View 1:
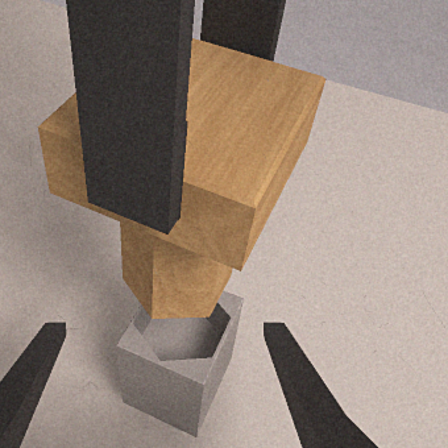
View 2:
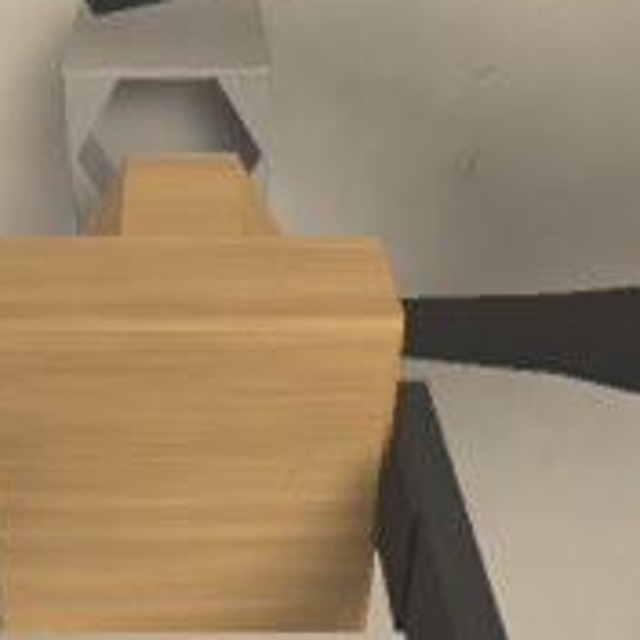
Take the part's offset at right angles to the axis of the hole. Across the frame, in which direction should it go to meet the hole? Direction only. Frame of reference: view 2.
left
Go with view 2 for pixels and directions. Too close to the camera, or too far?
Too far.
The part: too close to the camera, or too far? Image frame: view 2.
Too far
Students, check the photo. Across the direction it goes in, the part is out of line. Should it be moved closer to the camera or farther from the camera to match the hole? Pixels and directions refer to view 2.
Closer
